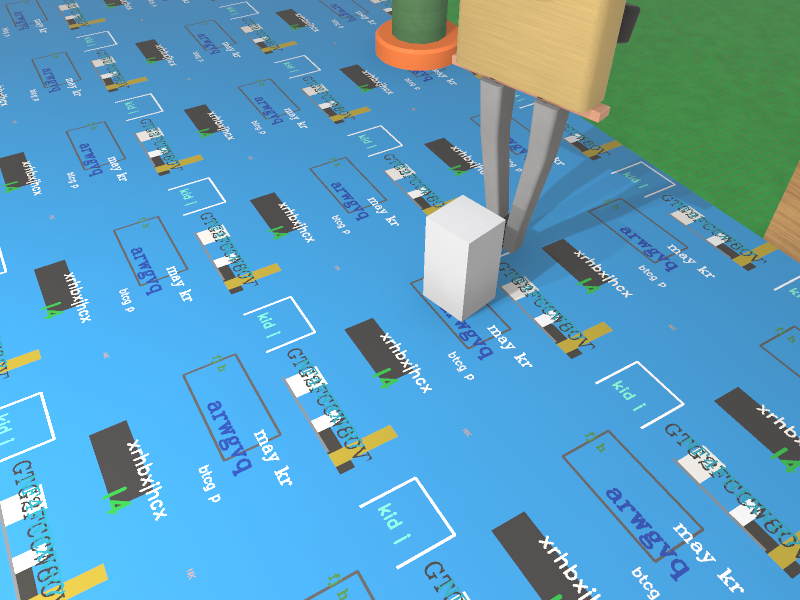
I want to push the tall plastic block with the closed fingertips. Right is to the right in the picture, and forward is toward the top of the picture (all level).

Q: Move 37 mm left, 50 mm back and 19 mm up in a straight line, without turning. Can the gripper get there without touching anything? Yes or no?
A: No
